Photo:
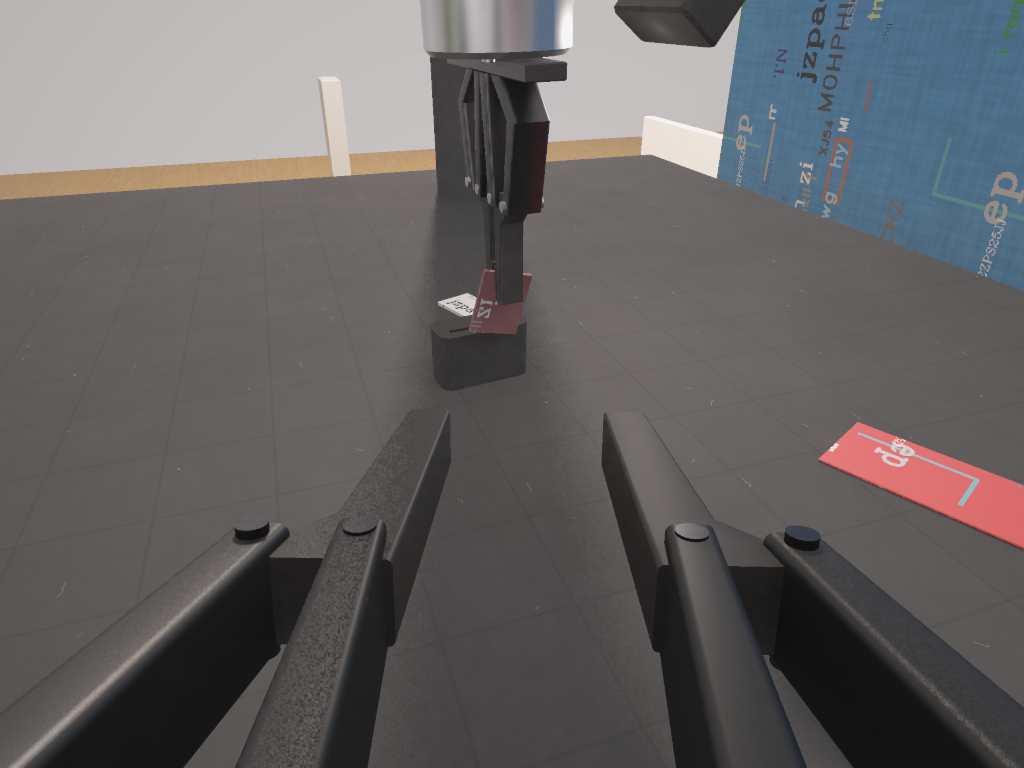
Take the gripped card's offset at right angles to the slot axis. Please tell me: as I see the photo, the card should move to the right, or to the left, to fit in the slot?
To the left
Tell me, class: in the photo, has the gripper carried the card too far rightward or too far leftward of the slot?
It has carried it too far rightward.
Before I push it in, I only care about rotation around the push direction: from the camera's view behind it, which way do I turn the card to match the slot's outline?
Counterclockwise
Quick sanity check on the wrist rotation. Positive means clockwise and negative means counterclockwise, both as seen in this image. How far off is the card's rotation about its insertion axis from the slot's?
5°
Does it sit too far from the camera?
No.
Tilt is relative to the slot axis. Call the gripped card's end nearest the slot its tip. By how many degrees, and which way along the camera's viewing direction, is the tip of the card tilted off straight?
2° away from the camera
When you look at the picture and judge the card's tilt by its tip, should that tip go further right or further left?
The tip should go further right.
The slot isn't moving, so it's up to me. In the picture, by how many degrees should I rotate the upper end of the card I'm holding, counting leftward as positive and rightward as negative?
14°
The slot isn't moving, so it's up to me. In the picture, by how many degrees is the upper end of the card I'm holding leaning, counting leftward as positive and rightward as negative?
-14°
